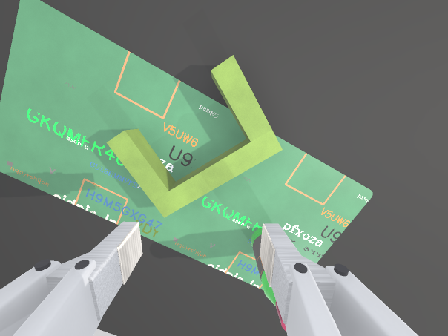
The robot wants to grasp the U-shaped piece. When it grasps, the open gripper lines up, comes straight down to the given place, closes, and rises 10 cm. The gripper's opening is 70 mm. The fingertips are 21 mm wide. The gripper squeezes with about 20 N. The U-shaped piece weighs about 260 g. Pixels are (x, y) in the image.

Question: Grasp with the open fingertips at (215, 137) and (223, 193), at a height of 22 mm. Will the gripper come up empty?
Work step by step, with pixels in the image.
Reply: Way in: clear.
The fingers overlap it by 13 mm from their tips.
Width at the pads: 36 mm
Once gripped, the pads press on it head-on.
Weight: about 260 g
Center of mass: (202, 154), 28 mm horizontally from the middle of where it's gripped
The pads can hold that.
Answer: No
